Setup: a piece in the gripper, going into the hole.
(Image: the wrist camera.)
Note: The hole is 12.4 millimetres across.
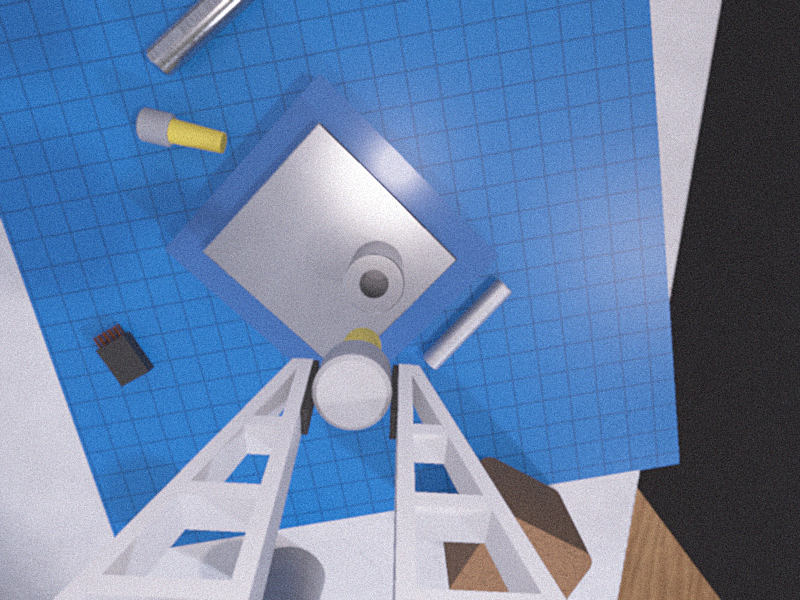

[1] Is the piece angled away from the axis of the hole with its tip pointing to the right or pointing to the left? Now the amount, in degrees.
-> 0 deg
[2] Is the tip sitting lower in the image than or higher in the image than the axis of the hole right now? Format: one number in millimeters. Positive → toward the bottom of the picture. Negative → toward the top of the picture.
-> -0.1
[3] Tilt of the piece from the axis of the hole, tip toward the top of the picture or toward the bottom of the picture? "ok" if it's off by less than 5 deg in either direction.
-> ok
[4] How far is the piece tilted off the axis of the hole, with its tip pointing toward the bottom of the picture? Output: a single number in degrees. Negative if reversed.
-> +4
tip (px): (362, 345)
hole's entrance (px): (373, 284)
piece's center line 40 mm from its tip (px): (351, 393)
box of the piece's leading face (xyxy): [343, 327, 381, 364]
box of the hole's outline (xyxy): [359, 269, 388, 298]
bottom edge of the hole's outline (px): (374, 298)
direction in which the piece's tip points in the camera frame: [-0.02, -0.18, 0.98]
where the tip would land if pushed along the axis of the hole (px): (374, 283)
